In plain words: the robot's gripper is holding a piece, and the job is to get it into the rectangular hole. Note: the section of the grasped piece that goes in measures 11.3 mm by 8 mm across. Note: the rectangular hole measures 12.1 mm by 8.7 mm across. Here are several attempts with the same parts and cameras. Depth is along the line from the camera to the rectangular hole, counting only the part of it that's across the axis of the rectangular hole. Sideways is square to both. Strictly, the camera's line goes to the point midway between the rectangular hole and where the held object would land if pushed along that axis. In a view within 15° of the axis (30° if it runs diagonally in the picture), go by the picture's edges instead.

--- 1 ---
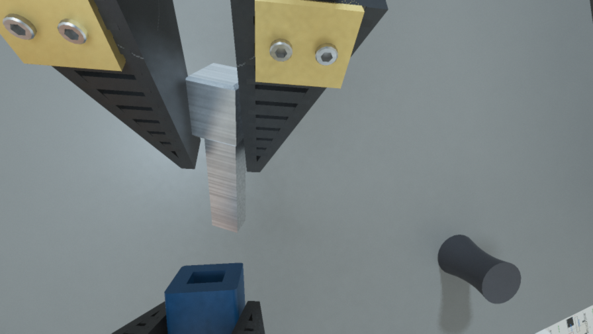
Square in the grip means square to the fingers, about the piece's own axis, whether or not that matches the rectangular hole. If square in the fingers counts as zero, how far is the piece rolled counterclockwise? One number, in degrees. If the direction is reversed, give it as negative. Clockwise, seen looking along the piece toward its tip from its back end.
-20

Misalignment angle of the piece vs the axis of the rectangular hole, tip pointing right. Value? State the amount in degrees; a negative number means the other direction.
1

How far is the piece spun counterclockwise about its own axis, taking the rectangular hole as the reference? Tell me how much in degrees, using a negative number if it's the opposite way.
-20

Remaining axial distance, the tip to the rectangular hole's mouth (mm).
12.5 mm

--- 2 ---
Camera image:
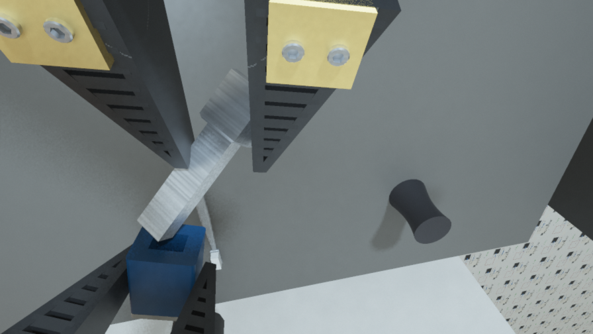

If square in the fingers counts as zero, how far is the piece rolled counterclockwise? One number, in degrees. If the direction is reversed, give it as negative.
-22

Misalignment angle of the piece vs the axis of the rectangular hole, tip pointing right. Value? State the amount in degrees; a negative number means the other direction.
-32

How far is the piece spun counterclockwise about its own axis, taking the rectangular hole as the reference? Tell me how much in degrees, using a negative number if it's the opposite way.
-30

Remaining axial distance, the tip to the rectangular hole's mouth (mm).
4.8 mm

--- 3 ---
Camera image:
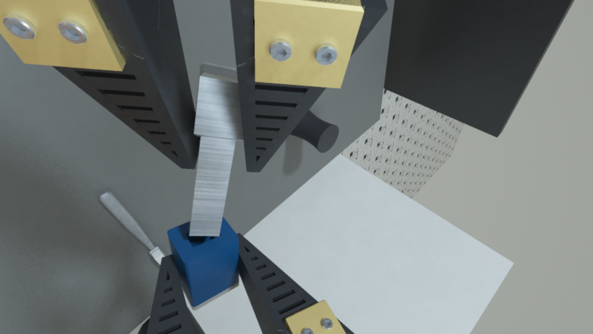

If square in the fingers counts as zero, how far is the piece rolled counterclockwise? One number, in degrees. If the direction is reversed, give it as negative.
12

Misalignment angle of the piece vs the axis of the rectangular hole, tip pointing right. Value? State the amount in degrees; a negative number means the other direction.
-11

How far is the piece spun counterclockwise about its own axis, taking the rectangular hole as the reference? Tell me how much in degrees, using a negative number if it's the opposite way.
-24

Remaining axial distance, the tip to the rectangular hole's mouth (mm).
5.1 mm

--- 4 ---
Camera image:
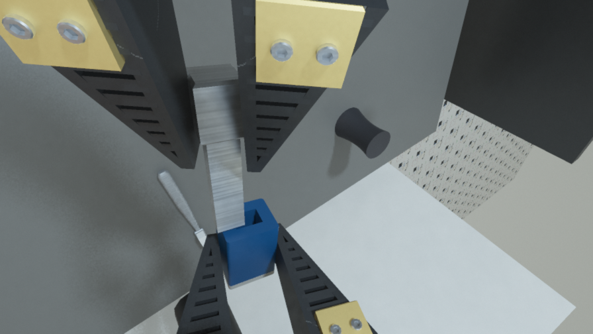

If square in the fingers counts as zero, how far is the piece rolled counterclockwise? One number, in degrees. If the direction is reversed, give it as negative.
24

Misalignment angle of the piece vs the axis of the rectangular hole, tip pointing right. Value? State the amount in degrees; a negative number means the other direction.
2

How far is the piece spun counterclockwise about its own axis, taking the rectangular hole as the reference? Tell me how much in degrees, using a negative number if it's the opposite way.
-1

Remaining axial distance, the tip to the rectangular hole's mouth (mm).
2.1 mm

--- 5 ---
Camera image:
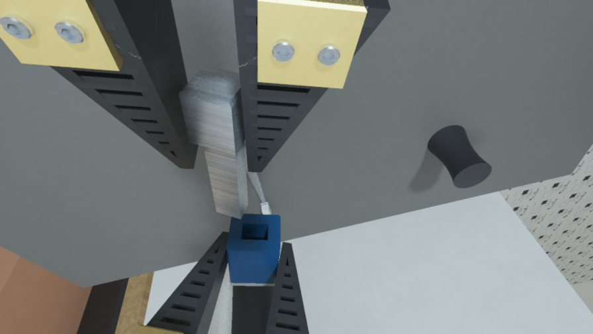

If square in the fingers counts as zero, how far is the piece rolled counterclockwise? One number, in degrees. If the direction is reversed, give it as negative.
-18

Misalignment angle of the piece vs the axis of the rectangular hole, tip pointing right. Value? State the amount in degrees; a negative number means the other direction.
2

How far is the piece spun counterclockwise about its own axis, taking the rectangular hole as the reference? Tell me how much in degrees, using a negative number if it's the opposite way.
-18

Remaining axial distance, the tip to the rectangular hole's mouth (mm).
11.3 mm
